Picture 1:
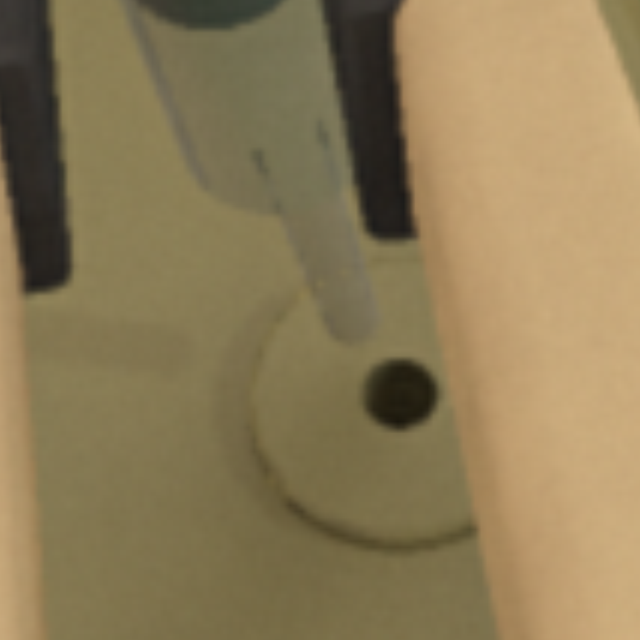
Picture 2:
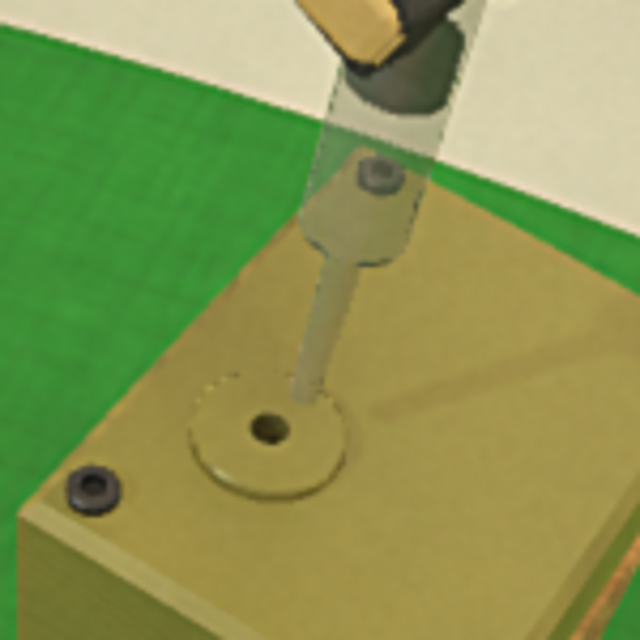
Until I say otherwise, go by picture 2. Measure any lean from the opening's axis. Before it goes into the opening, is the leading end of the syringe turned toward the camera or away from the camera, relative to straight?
toward

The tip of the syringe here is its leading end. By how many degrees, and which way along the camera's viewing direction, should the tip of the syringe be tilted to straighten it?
5.4° away from the camera

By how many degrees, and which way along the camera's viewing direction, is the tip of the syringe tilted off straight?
5.4° toward the camera

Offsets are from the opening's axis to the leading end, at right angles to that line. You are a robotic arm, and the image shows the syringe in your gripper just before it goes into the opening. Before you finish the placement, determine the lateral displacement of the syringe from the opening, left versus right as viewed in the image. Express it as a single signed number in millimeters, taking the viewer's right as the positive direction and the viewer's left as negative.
+2.7 mm

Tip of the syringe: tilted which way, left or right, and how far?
3.7° to the left
